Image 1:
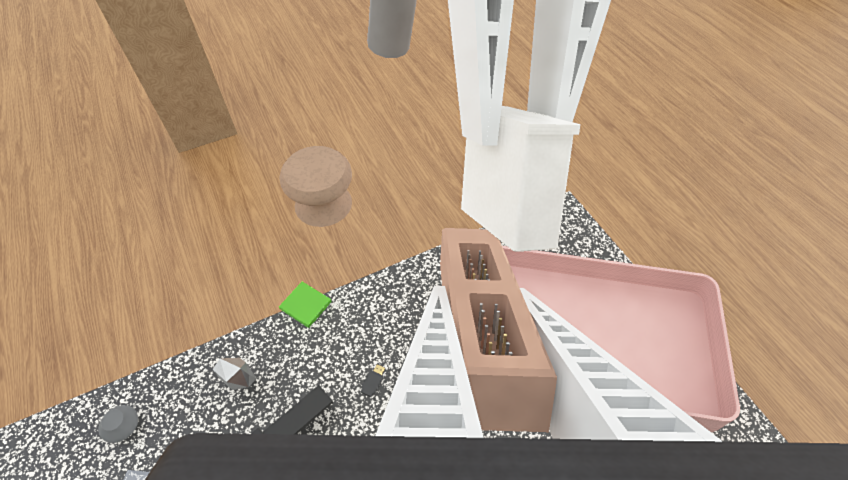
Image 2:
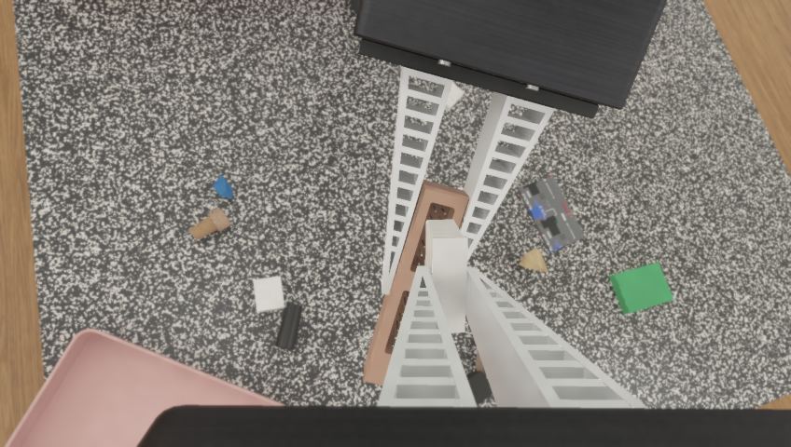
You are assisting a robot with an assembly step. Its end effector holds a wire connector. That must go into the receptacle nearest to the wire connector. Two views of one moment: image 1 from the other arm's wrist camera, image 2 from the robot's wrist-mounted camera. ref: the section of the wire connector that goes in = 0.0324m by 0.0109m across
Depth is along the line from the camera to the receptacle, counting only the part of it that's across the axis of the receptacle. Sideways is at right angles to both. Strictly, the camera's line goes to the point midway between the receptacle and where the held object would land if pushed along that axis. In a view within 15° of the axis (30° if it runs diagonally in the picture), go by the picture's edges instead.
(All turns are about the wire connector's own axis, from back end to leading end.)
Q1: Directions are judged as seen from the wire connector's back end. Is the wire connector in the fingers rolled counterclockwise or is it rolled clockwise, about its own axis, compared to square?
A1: counterclockwise
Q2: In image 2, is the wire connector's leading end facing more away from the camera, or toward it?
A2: away
